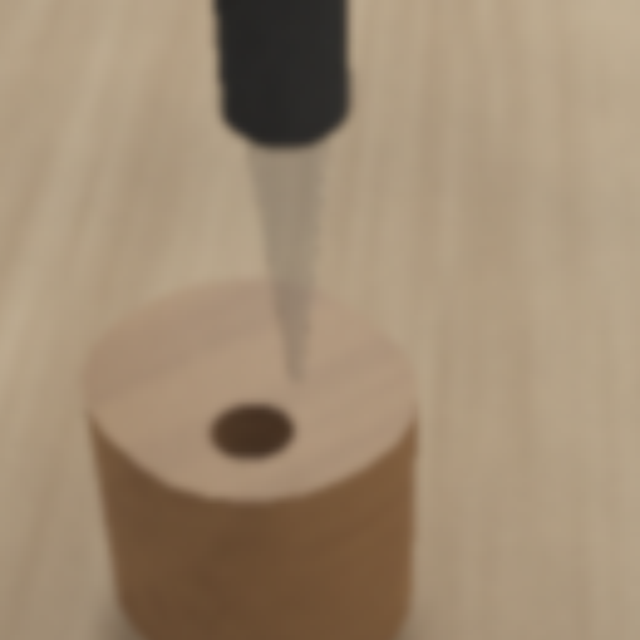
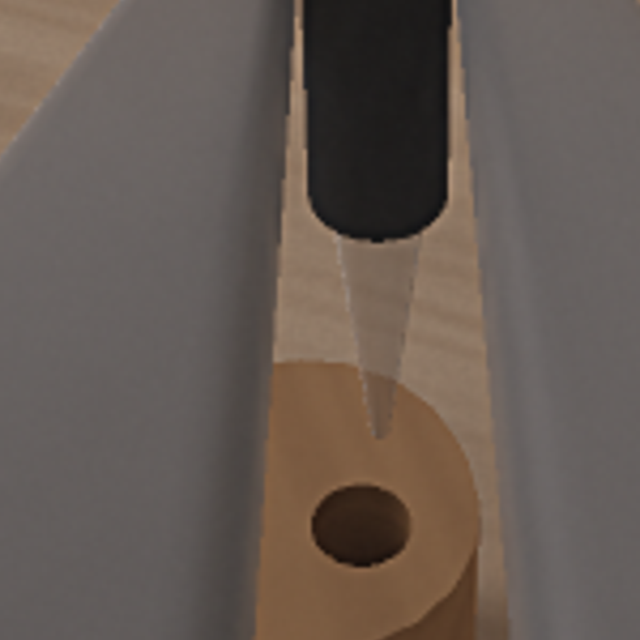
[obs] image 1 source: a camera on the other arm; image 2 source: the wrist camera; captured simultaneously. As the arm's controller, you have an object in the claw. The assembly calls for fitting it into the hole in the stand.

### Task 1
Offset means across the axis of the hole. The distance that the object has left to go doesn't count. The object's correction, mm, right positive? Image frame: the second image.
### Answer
-1.4 mm
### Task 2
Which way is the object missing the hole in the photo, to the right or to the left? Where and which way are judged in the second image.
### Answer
It's missing it to the right.
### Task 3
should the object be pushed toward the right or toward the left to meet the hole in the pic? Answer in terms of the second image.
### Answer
toward the left
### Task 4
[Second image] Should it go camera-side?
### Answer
Yes.
